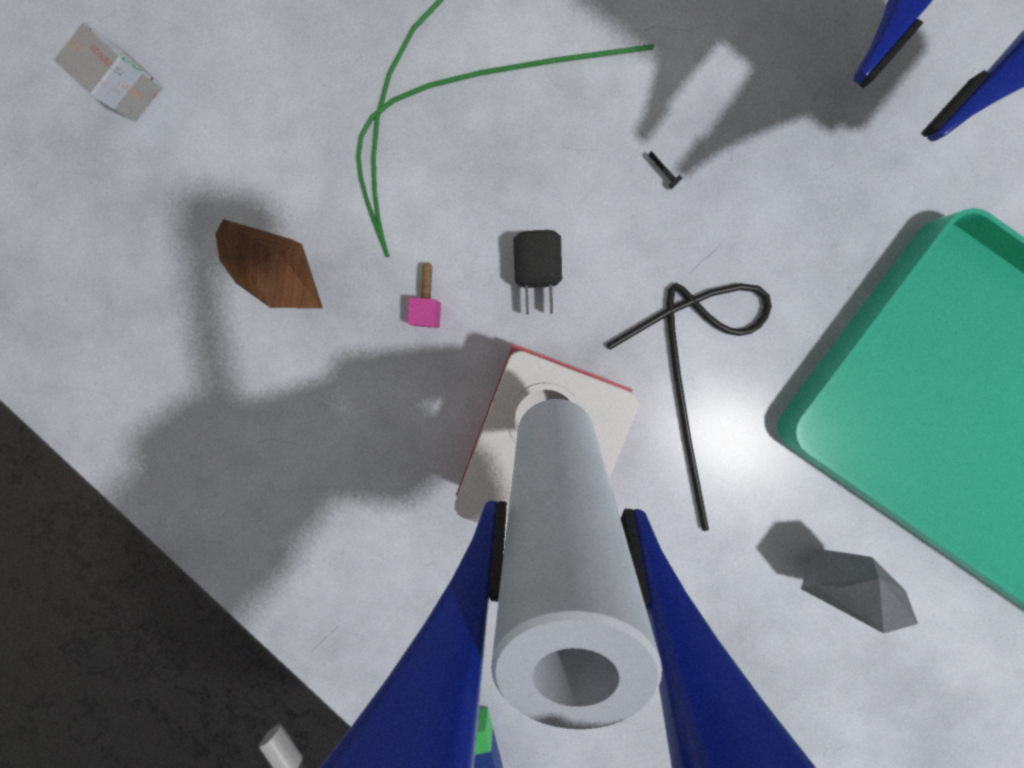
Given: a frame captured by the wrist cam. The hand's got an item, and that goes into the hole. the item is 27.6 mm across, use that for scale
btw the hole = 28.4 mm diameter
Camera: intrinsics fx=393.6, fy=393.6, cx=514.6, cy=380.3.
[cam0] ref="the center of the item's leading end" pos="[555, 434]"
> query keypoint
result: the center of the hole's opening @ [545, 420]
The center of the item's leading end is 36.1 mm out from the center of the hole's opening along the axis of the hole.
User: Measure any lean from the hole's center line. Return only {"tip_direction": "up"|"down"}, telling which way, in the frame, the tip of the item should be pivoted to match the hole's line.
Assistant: {"tip_direction": "down"}
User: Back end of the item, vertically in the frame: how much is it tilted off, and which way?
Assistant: 16°, down
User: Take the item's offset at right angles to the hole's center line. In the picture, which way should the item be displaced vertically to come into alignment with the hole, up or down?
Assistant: Down
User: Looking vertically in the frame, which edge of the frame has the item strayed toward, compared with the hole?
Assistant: The top edge
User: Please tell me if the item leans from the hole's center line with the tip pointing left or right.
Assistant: right
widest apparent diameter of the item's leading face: 77 px
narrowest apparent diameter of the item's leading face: 68 px
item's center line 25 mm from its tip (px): [559, 473]
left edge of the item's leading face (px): [517, 433]
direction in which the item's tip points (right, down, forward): [0.06, -0.35, 0.94]
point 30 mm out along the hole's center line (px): [549, 434]
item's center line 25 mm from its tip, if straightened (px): [562, 451]
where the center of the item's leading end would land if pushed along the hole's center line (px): [549, 418]
